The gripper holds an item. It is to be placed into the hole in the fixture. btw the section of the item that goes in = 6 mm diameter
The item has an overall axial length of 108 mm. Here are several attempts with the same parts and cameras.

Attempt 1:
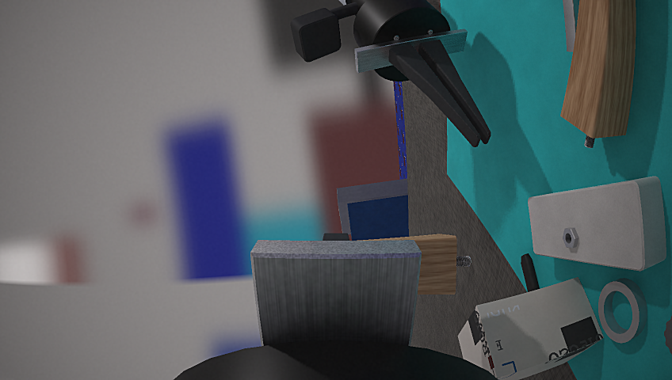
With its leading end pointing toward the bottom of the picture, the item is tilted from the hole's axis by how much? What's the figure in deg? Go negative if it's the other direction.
7.0
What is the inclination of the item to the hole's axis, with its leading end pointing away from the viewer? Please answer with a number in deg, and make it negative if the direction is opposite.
4.0
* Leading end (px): [469, 261]
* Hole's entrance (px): [568, 238]
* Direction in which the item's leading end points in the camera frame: [1.00, 0.00, 0.00]
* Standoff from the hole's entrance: 69.0 mm

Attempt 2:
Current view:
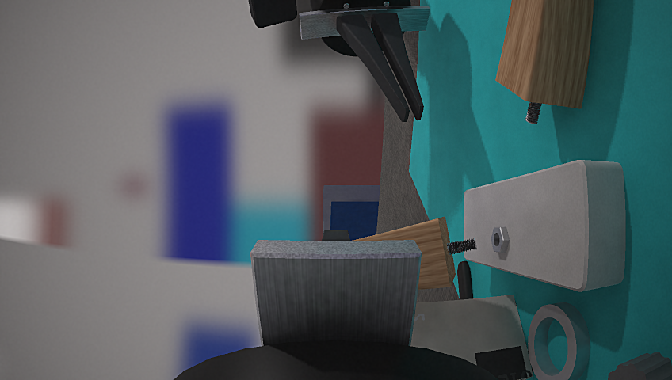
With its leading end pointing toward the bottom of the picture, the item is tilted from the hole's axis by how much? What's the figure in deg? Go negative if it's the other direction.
-9.0
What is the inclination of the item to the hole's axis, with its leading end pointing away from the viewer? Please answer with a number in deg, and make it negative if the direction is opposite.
-25.4
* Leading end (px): [475, 243]
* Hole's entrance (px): [496, 239]
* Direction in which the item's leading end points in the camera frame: [0.89, -0.22, -0.40]
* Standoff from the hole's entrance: 12.4 mm
